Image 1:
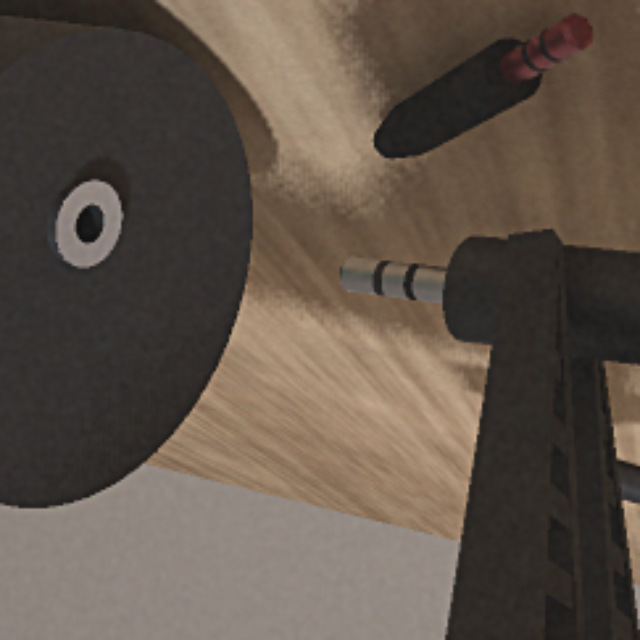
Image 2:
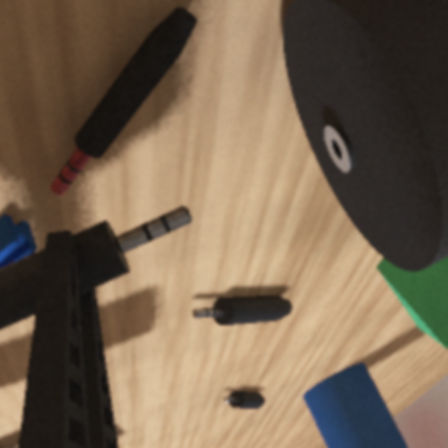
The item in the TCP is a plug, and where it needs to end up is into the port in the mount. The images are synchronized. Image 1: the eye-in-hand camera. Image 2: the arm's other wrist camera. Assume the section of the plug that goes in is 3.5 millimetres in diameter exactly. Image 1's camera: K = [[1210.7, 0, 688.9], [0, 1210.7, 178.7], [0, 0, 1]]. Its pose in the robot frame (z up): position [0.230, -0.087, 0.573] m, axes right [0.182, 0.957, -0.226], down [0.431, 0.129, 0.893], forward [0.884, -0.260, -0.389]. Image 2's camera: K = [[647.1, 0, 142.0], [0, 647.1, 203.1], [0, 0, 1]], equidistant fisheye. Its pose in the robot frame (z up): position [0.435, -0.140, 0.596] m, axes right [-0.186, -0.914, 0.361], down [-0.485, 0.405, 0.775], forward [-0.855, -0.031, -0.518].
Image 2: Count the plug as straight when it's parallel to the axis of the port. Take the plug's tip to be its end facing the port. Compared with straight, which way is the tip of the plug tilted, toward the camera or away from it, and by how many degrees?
Toward the camera, 4°
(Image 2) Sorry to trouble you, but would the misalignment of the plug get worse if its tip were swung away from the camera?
No
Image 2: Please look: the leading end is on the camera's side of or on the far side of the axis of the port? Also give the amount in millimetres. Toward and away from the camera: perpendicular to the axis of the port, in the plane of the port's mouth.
Camera's side, 1.4 mm
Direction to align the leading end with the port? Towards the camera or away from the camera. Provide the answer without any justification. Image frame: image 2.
Away
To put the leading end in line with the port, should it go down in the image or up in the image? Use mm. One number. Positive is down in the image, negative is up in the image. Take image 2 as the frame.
+0.5
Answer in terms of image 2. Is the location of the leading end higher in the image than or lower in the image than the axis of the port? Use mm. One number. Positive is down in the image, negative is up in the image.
-0.5
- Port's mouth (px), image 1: (89, 223)
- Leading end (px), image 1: (346, 273)
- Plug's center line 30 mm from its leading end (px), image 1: (622, 306)
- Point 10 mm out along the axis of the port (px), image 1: (169, 237)
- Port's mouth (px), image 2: (337, 149)
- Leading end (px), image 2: (189, 212)
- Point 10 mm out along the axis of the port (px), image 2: (290, 170)
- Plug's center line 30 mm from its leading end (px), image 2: (38, 282)
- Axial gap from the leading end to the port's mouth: 30.2 mm
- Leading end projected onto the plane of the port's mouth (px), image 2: (338, 145)
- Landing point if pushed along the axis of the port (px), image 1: (97, 231)
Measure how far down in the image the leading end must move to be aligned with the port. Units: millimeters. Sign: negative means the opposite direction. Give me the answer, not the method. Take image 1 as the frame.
-0.7
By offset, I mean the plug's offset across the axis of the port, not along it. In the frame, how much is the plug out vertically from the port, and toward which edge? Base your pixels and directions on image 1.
0.7 mm, toward the bottom edge
